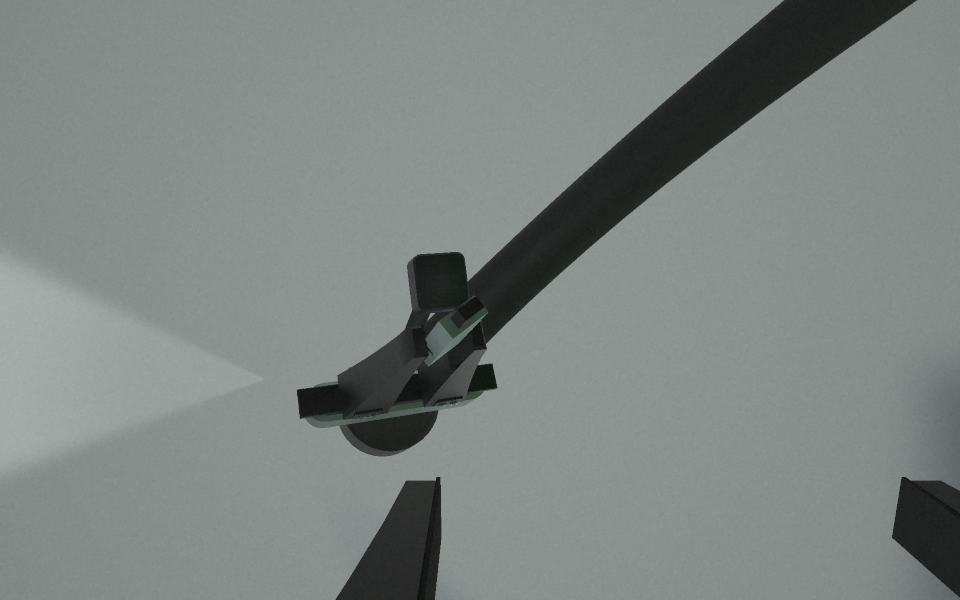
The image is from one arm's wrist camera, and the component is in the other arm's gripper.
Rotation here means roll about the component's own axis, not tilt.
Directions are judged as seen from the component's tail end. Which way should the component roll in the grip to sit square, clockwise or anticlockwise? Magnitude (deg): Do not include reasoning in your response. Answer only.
29.2 degrees anticlockwise
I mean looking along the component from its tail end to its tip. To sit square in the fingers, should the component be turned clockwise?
no
